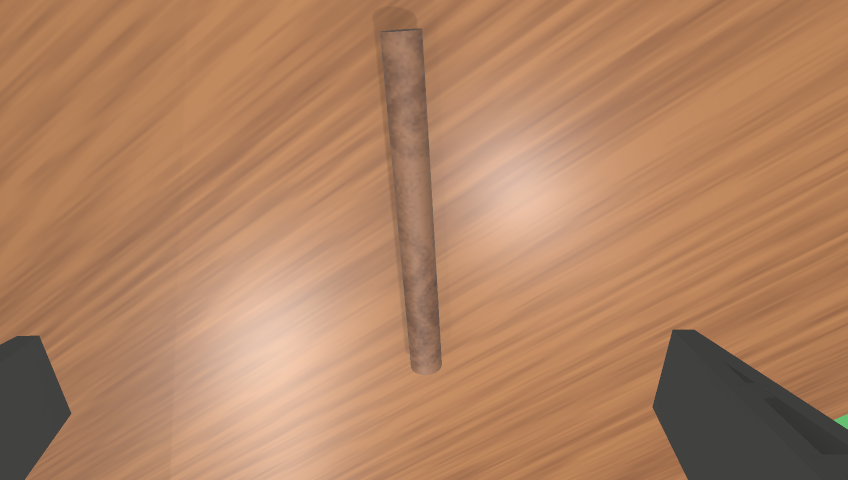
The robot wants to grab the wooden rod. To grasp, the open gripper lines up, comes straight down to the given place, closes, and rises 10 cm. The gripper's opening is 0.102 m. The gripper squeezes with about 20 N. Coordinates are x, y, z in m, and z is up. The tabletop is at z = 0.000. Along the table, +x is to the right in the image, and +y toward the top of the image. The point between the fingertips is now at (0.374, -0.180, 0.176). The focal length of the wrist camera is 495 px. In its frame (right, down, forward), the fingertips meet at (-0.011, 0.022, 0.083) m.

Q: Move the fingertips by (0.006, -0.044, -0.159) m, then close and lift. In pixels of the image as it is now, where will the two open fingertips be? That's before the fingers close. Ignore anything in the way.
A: (308, 227) and (513, 226)

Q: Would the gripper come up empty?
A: Yes.

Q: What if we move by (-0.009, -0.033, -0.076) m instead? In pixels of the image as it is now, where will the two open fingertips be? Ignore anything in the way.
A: (208, 299) and (513, 296)

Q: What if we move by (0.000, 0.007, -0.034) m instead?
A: (146, 249) and (599, 246)

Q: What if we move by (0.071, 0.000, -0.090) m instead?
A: (447, 191) and (752, 189)
